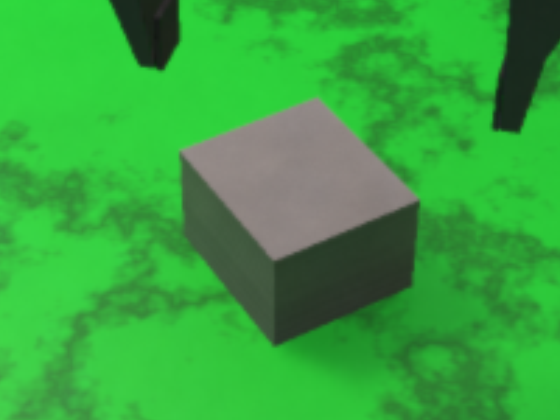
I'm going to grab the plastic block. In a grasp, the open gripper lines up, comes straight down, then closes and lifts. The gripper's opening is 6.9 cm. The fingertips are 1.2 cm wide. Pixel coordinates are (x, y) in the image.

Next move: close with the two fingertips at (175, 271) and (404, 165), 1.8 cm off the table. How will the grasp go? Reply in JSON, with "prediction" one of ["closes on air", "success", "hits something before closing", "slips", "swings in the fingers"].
{"prediction": "success"}
